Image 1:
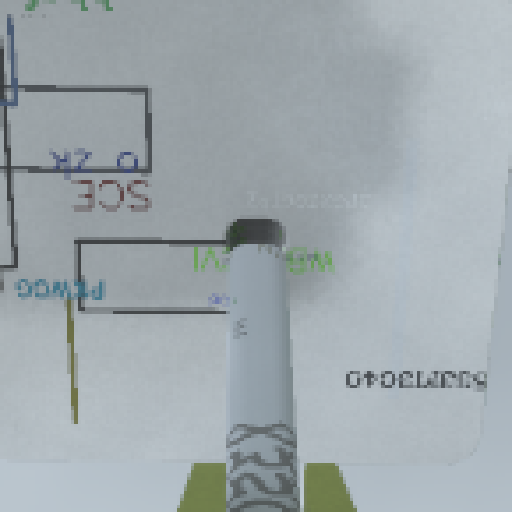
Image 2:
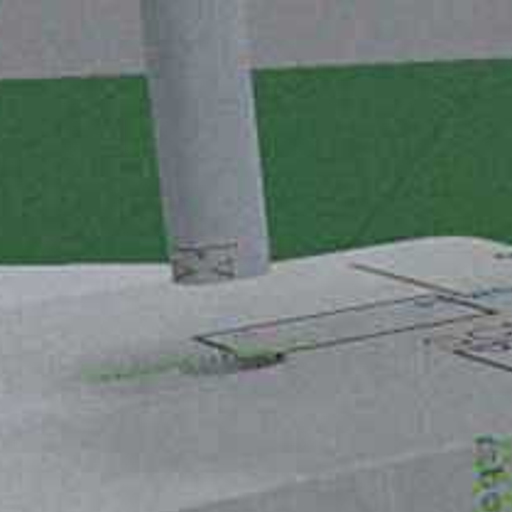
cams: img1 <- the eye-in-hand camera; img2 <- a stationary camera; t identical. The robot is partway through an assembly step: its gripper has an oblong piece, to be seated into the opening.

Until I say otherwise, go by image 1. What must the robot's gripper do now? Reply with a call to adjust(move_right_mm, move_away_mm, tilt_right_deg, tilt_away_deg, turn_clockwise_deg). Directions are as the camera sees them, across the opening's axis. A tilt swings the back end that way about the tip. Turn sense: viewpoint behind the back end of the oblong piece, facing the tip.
adjust(0.0, -0.2, 0, 0, 0)
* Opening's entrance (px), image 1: (255, 239)
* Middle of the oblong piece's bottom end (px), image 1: (256, 262)
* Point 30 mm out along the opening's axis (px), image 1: (258, 334)
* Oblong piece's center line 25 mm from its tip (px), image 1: (258, 344)
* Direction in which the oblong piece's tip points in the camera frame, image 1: [-0.02, -0.57, 0.82]
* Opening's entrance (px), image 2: (233, 363)
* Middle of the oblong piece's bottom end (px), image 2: (221, 275)
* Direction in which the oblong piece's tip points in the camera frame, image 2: [0.04, 0.95, 0.32]
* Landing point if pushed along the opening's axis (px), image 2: (231, 363)
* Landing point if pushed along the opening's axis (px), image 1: (256, 240)
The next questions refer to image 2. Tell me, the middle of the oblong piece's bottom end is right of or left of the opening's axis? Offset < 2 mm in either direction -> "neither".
neither
